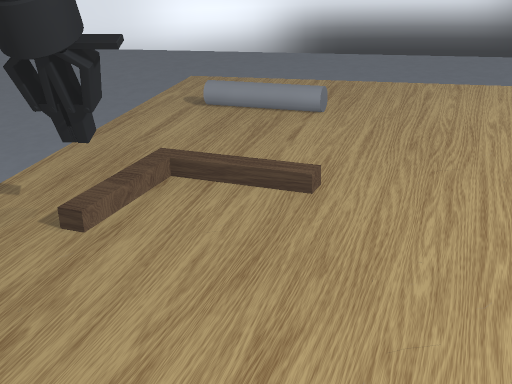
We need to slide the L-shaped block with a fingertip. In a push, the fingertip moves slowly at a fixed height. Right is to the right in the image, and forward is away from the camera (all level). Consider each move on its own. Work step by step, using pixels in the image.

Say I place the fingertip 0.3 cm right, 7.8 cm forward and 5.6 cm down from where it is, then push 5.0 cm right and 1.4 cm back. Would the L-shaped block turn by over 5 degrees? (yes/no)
Center of mass: (183, 178)
Path: (109, 167) to (159, 170)
Looking along the push, its line passes 0.4 cm left of the center of mass.
That leaves almost no lever to turn it.
Answer: no

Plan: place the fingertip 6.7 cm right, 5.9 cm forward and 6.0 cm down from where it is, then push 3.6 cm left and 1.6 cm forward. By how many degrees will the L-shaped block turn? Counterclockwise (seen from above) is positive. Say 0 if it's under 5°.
Center of mass: (183, 178)
Path: (174, 176) to (138, 171)
Looking along the push, its line passes 0.1 cm right of the center of mass.
That leaves almost no lever to turn it.
Answer: 0
